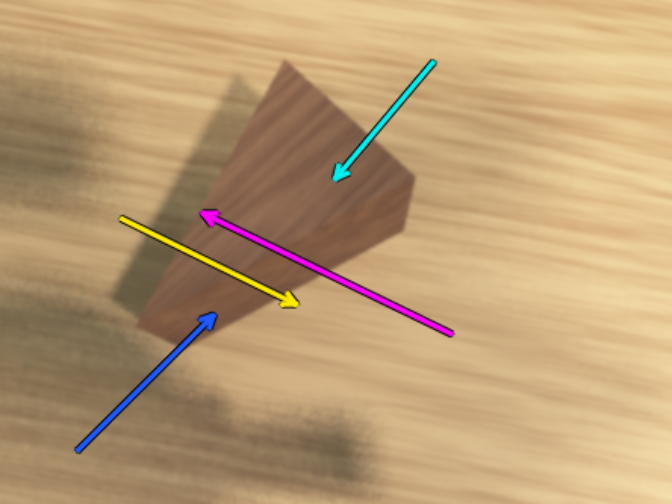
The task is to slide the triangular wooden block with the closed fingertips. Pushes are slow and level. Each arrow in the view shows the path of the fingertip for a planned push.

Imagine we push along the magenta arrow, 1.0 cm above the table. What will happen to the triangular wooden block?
It slides, and turns clockwise by about 40° (seen from above).
